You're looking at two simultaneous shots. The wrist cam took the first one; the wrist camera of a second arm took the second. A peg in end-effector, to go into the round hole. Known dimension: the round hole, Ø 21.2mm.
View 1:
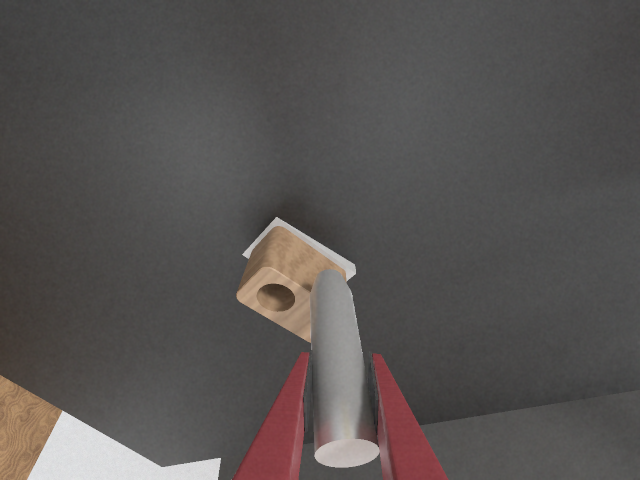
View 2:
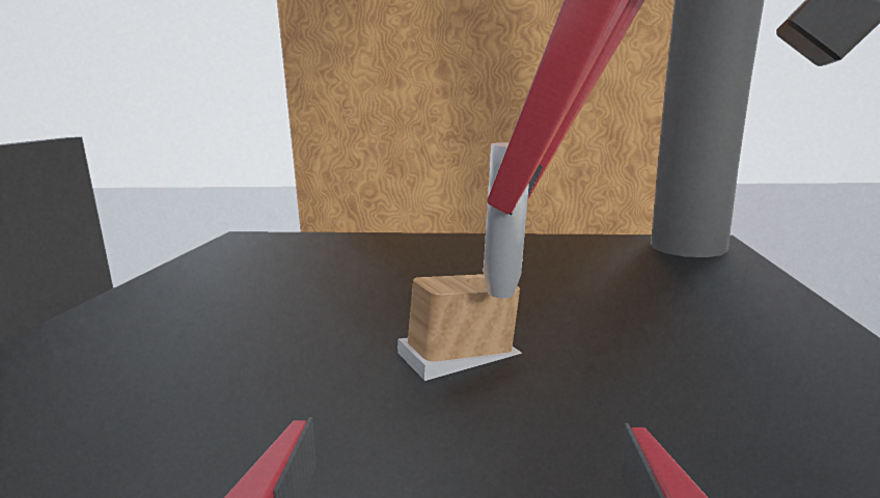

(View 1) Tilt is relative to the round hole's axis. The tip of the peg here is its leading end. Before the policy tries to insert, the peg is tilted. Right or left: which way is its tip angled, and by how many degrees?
Left, 6 degrees
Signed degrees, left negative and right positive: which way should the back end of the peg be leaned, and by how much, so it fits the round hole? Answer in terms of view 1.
-6°
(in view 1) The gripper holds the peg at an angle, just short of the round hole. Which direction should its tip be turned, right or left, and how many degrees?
Right, 6 degrees
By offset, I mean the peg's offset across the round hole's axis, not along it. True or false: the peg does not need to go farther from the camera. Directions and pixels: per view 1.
False
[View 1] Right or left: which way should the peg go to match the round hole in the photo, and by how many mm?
Left, 26.2 mm
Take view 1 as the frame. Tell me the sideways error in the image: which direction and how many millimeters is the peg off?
Right, 26.2 mm
